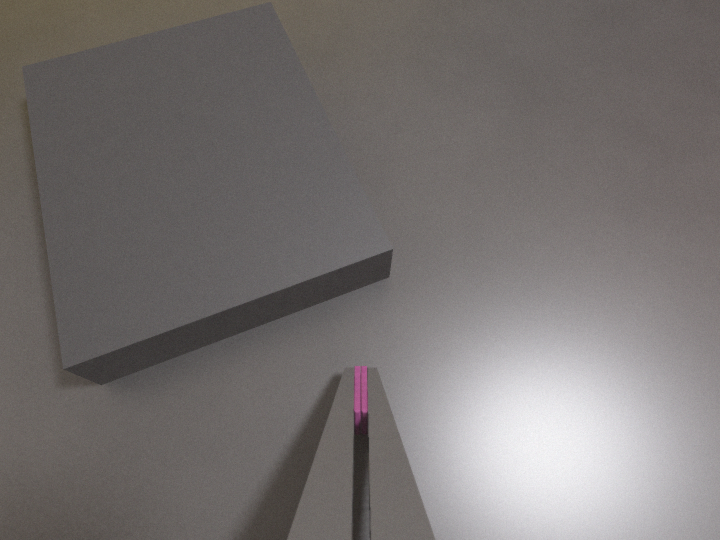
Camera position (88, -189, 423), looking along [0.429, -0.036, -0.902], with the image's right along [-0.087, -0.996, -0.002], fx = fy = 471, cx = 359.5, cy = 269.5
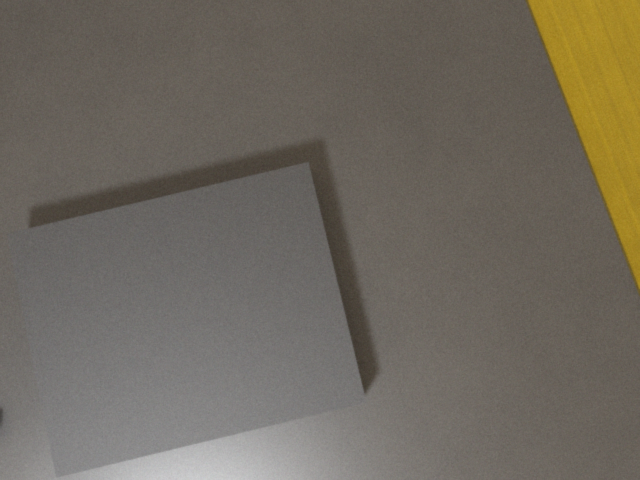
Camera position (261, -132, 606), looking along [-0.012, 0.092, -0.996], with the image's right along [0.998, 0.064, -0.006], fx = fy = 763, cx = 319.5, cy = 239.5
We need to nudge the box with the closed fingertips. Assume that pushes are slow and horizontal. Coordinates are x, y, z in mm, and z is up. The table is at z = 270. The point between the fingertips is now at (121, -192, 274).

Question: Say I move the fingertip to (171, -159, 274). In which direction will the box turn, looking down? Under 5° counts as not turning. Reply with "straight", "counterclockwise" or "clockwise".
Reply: straight

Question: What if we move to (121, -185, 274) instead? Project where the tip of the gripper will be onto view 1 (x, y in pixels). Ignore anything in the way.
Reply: (339, 378)
